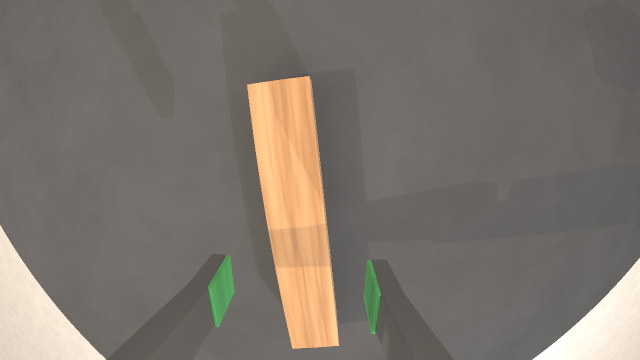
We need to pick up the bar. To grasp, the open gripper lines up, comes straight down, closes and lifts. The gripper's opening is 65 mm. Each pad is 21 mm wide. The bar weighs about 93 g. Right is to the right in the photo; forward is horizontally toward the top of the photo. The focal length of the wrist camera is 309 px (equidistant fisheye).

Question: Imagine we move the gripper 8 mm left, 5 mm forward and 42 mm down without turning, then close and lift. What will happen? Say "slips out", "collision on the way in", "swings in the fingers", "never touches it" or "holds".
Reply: holds

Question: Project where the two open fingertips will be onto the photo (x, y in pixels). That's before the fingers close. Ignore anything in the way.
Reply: (237, 230) and (344, 234)
